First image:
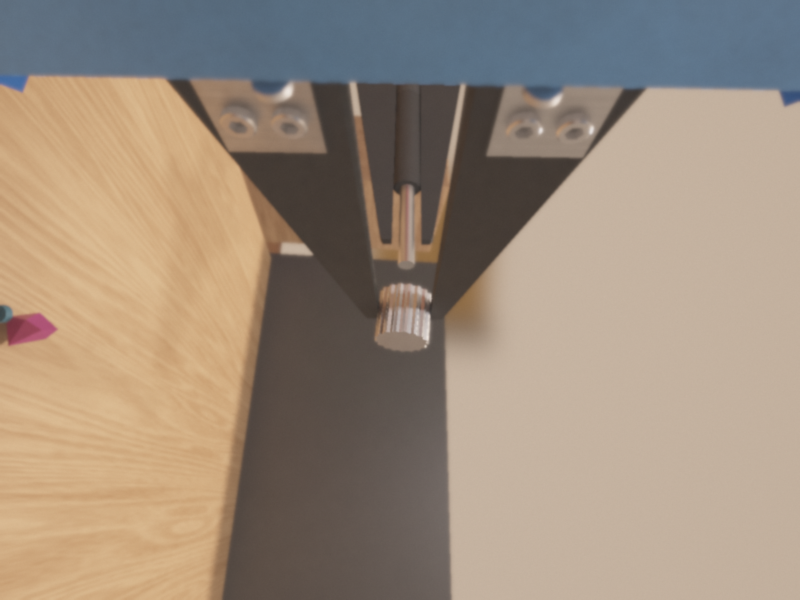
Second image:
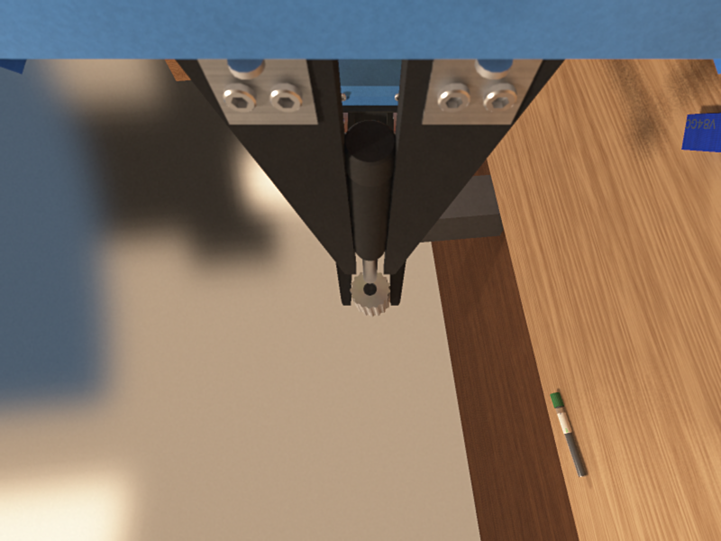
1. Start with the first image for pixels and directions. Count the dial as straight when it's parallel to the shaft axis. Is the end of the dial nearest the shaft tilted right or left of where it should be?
right

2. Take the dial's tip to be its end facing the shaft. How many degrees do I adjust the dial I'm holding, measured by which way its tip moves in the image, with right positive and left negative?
-4.3°

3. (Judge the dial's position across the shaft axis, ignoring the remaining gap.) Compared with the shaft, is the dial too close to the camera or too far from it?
Too far
